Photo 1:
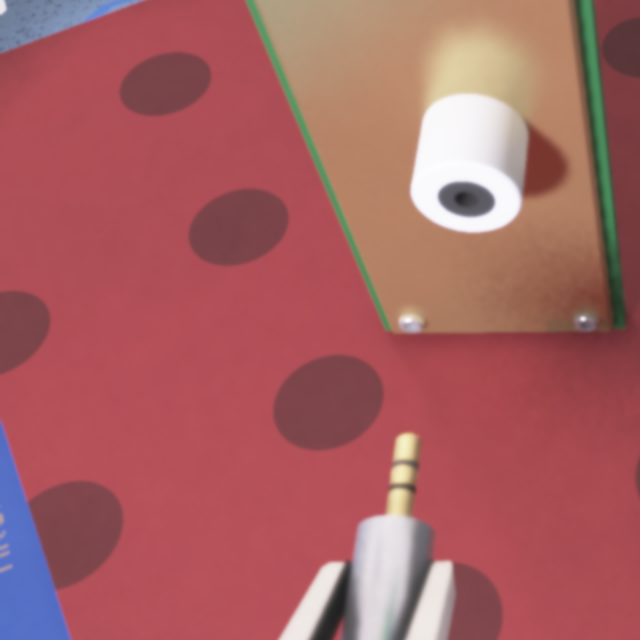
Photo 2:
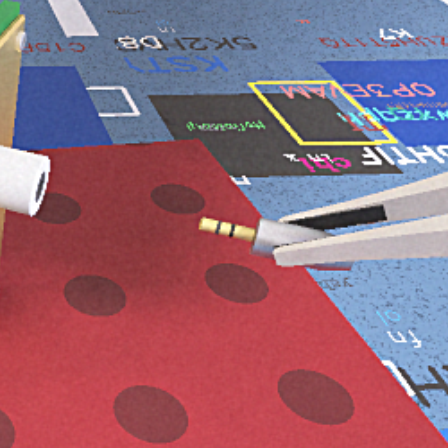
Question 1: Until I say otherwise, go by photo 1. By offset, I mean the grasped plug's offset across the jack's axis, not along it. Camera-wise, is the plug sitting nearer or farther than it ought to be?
nearer
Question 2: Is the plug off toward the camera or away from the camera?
toward the camera
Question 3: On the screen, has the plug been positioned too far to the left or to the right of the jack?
It has been positioned too far to the left.
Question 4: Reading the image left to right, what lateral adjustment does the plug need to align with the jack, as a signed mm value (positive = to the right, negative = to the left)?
+3.3 mm
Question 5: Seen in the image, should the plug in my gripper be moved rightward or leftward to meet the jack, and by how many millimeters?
Rightward, 3.3 mm
